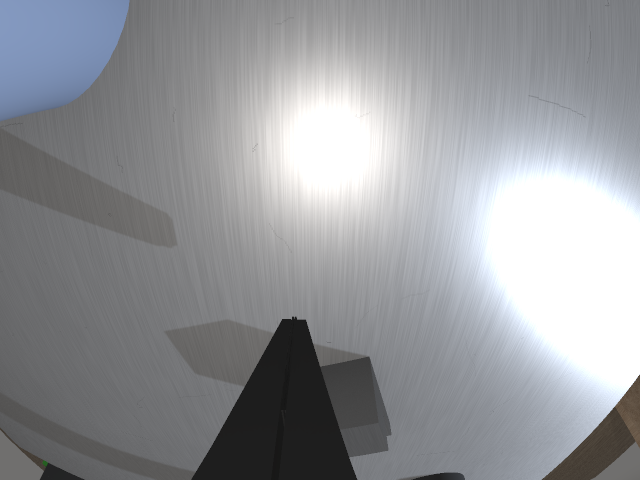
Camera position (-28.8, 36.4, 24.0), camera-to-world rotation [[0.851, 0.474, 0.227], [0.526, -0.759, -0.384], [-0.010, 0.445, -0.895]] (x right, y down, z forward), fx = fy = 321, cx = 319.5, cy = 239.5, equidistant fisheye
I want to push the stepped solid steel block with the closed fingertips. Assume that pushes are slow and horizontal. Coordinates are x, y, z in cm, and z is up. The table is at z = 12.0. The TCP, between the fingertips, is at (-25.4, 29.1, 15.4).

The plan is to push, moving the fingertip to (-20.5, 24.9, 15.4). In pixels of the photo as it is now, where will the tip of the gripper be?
(340, 420)

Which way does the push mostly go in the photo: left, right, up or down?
down

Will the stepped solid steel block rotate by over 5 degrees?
No
